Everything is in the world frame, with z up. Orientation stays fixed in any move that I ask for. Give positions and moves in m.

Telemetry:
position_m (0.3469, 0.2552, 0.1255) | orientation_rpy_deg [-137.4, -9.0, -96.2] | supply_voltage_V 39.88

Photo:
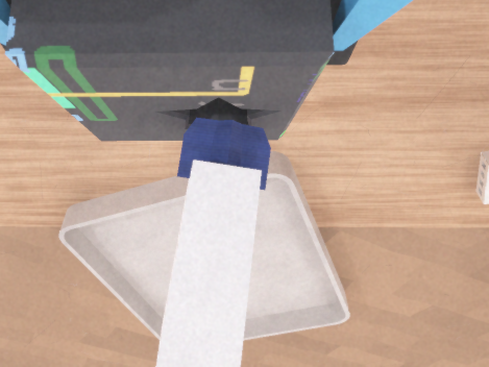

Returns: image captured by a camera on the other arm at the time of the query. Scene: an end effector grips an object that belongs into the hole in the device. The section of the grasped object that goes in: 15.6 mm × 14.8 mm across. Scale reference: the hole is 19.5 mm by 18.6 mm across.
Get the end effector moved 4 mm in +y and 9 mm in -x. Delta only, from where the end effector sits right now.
(-0.0090, 0.0040, 0.0000)
